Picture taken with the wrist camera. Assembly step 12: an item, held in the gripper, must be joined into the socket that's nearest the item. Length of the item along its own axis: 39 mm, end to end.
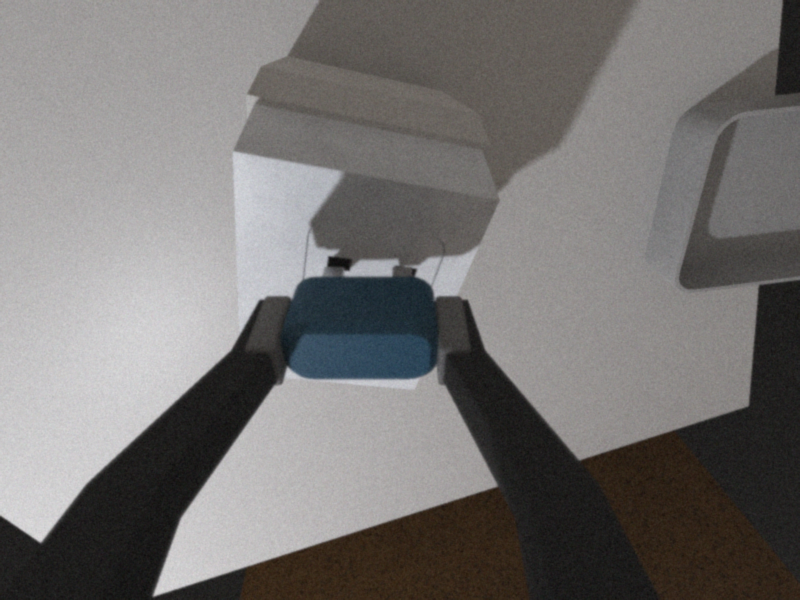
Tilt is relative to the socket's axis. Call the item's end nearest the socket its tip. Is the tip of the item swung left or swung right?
It's swung right.
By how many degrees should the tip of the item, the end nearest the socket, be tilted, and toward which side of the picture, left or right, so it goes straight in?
3° to the left
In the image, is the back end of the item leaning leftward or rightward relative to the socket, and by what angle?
Leftward, 3°
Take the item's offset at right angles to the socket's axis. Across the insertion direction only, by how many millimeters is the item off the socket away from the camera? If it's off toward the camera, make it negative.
-0.7 mm
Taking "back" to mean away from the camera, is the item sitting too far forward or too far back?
too far forward
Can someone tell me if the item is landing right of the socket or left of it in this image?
It's landing left of it.
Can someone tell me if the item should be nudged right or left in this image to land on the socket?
It should be nudged right.
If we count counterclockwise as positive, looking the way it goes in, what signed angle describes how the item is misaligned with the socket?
13°
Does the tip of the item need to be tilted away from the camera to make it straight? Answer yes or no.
no
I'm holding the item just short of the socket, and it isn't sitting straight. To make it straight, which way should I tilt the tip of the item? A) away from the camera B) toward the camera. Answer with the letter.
B
